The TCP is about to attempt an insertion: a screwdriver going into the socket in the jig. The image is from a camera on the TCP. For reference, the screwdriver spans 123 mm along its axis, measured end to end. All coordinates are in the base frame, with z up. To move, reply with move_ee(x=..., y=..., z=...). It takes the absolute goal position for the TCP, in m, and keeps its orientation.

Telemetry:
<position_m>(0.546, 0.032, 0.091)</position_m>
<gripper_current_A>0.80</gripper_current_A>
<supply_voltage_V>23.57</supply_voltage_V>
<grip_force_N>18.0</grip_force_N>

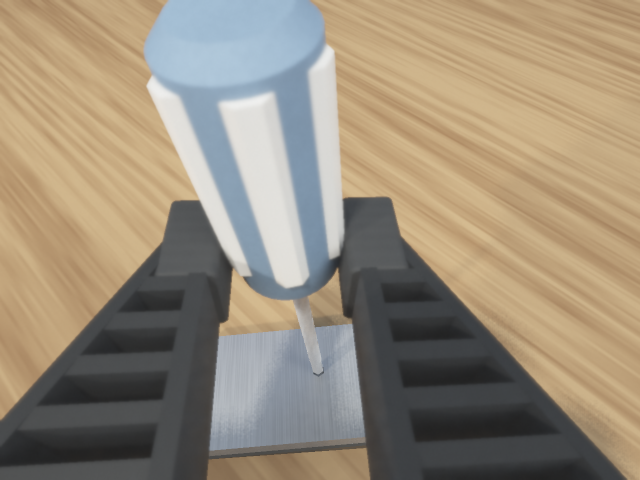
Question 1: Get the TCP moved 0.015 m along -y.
move_ee(x=0.546, y=0.017, z=0.091)

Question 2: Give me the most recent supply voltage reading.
23.57 V
